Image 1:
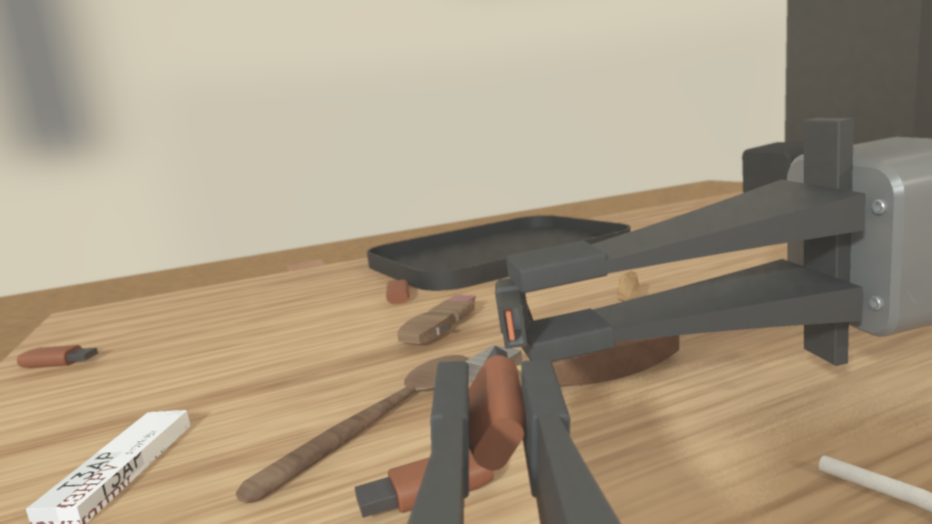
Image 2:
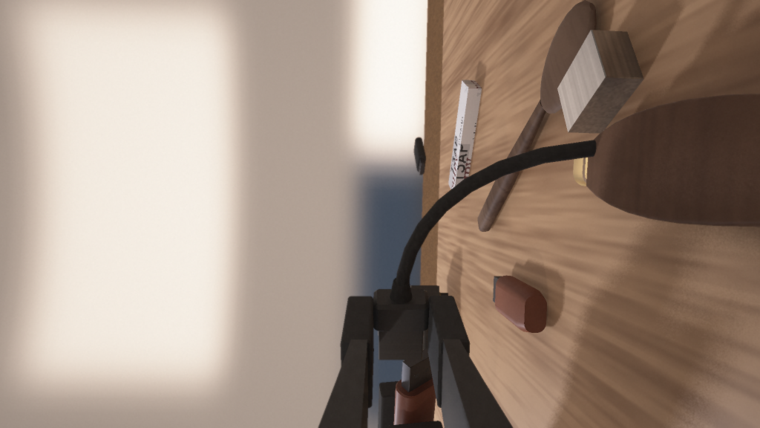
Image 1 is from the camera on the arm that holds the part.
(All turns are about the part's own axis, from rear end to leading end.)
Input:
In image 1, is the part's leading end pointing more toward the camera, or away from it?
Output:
Away
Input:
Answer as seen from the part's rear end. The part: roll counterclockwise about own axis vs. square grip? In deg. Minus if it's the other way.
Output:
-30.1
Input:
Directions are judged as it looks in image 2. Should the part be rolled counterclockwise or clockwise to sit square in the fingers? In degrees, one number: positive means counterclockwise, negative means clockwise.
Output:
-30.1
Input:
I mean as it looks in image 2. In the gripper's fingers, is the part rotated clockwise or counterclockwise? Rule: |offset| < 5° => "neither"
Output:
Counterclockwise
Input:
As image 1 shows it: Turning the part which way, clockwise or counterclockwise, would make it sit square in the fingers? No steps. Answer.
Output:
Counterclockwise
